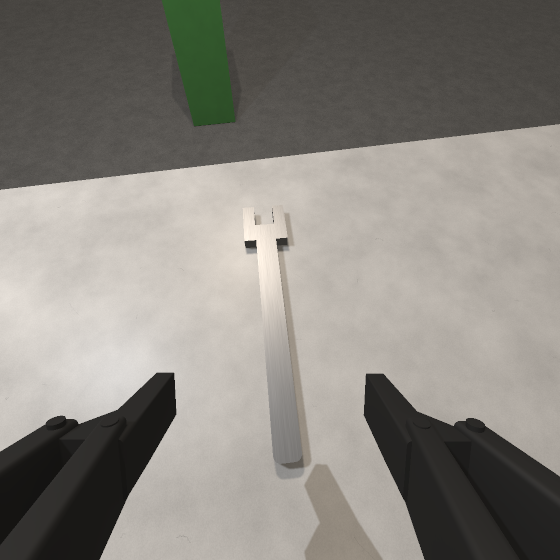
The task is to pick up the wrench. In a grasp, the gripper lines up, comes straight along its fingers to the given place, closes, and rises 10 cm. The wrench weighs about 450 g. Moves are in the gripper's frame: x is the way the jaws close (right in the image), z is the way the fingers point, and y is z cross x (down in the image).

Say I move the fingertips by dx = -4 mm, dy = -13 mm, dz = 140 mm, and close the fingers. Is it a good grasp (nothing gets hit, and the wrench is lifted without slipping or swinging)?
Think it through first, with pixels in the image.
Open fingertips: [226, 293] and [315, 294]
Their height above the table: 12 mm
Way in: clear.
The fingers overlap it by 7 mm from their tips.
Width at the pads: 19 mm
Once gripped, the pads press on it about 10° from head-on.
Weight: about 450 g
Center of mass: [271, 296]
The pads can hold that.
Answer: Yes.
